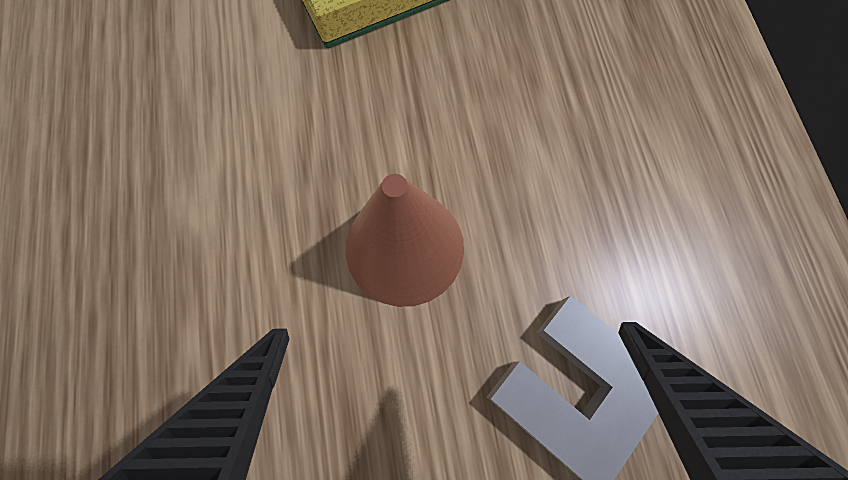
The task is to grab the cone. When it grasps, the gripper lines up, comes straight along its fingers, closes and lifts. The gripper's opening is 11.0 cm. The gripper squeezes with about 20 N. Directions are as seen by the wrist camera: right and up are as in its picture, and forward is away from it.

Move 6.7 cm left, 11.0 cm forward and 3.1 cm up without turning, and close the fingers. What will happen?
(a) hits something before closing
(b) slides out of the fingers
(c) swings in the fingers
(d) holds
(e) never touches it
a

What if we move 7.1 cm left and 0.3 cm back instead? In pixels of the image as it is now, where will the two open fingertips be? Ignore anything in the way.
(68, 335) and (405, 328)

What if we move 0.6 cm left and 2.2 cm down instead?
(269, 399) and (601, 392)

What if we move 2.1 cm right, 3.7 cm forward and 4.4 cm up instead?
(366, 207) and (631, 203)
